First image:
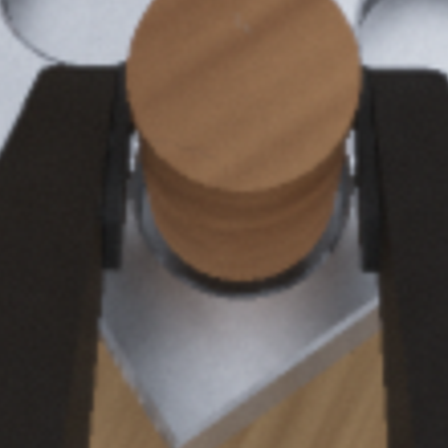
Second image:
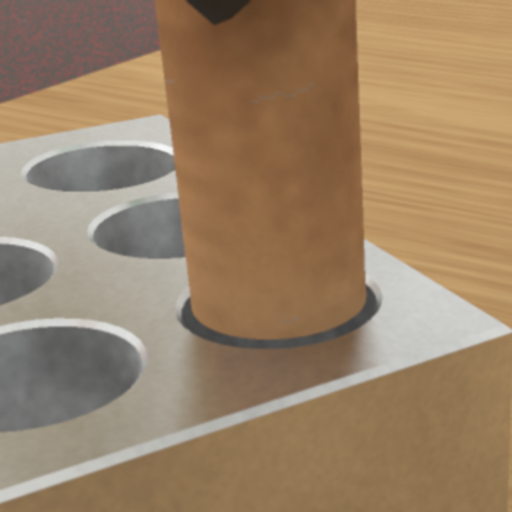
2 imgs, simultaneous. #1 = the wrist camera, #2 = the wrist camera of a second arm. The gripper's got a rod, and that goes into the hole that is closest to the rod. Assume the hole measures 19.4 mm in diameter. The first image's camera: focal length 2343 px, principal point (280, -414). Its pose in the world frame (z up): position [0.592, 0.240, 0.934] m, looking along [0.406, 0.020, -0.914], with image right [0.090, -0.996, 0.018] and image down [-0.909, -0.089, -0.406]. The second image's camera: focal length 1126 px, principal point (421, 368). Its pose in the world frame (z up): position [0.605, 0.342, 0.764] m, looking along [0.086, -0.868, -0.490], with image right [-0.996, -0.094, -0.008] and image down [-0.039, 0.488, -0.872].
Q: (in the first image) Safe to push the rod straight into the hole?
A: Yes. It's lined up and straight, so push it straight in.
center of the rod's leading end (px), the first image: (242, 183)
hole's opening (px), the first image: (242, 183)
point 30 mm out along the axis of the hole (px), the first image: (243, 118)
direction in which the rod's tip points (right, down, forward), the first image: [-0.02, 0.41, 0.91]
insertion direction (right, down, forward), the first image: [-0.02, 0.41, 0.91]
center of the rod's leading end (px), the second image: (279, 298)
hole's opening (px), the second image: (279, 300)
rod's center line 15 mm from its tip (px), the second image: (268, 153)
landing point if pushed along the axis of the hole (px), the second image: (279, 300)
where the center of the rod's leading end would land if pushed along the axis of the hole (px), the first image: (242, 183)
